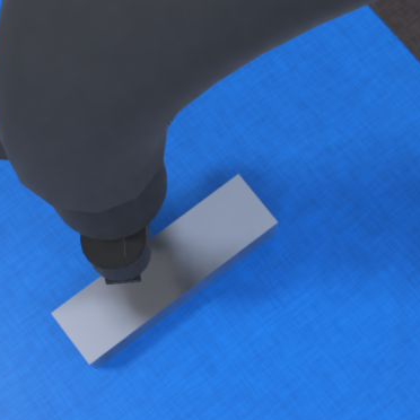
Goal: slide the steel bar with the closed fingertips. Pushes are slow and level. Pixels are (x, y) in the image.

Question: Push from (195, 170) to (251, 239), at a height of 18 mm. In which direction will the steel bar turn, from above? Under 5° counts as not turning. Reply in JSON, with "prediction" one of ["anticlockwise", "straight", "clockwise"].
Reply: {"prediction": "clockwise"}
